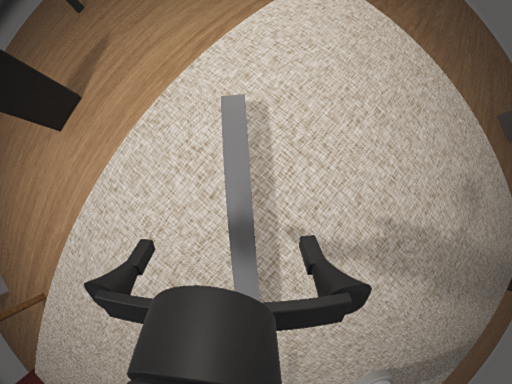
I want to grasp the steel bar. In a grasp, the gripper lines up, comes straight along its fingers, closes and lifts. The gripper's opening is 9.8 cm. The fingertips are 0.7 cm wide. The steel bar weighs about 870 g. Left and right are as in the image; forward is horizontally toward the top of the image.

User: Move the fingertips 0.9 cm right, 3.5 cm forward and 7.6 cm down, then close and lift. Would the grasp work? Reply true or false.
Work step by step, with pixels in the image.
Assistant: Open fingertips: [195, 194] and [292, 190]
Their height above the table: 0.9 cm
Way in: clear.
The fingers overlap it by 1.3 cm from their tips.
Width at the pads: 2.4 cm
Once gripped, the pads press on it head-on.
Weight: about 870 g
Center of mass: [240, 206]
The pads can hold that.
Answer: true
